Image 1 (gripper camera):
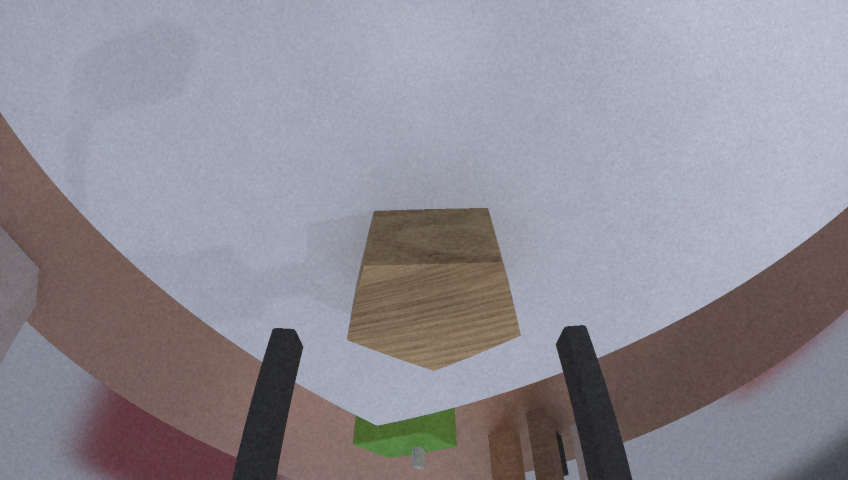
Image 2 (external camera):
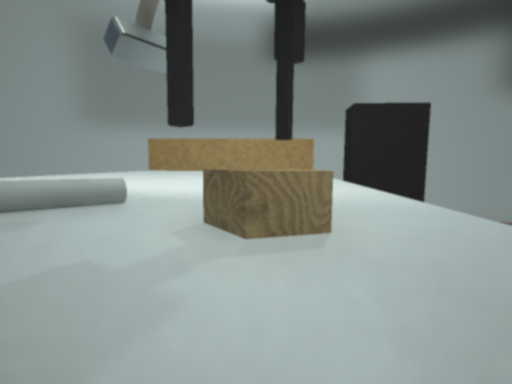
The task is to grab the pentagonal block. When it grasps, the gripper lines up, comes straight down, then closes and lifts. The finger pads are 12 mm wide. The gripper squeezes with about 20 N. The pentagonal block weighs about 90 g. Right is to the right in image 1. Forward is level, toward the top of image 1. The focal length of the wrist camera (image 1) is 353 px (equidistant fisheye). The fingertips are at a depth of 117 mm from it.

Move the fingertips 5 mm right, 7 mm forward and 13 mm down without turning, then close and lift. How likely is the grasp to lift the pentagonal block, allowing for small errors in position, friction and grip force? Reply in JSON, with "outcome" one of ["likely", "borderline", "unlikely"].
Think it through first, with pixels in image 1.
Open fingertips: (316, 296) and (566, 293)
Their height above the table: 44 mm
Way in: clear.
Between the pads: nothing. They close 10 mm short of it.
Answer: {"outcome": "unlikely"}
